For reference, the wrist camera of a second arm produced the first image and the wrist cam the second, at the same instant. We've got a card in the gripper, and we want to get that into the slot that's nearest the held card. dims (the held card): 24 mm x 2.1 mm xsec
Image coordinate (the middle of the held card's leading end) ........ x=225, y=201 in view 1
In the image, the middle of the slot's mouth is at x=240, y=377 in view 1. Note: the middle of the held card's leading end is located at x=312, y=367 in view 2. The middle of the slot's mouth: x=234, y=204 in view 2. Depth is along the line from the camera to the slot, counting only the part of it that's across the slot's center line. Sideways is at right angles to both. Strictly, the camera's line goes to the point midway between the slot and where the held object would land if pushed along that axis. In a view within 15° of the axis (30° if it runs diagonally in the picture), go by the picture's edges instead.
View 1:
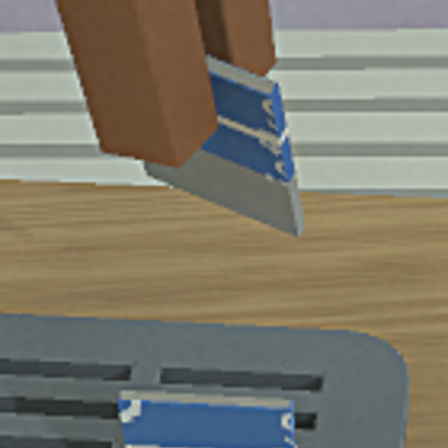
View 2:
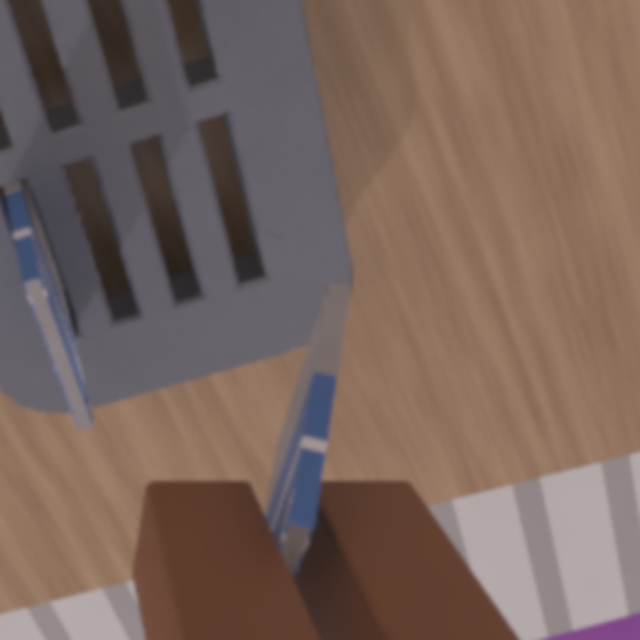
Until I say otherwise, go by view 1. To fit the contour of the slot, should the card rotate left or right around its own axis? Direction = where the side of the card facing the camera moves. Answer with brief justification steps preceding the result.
Across its leading end, its midline runs from x=150, y=170 to x=302, y=232
Matched to the slot, that would run from x=141, y=198 to x=311, y=203
So it's rolled about 22° left
Final answer: right

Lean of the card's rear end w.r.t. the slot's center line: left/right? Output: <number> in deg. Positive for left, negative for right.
+6

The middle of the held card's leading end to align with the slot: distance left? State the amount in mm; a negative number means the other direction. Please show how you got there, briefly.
Leading end at x=225, y=201, slot at x=240, y=377
Gap along the axis ≈ 32.4 mm
Pushed straight in, it lands at x=243, y=375
Its miss has a component of 2.9 px right
Scale that way ≈ 6.4 px/mm
Offset = 2.9 / 6.4 = 0.5 mm
Final answer: +0.5

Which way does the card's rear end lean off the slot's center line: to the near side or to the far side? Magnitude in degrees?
near side, 21°
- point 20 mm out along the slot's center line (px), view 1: x=229, y=274
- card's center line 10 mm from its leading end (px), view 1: x=214, y=160
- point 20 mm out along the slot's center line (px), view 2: x=276, y=298
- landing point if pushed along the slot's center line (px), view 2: x=238, y=205
